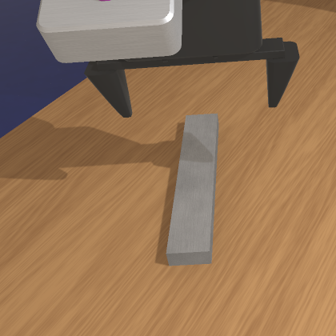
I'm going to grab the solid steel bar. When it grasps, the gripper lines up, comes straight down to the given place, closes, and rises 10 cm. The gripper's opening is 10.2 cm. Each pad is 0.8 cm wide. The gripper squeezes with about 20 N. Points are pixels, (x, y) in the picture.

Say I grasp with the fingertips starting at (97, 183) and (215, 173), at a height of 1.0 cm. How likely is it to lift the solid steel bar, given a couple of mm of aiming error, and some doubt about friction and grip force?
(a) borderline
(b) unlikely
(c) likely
a
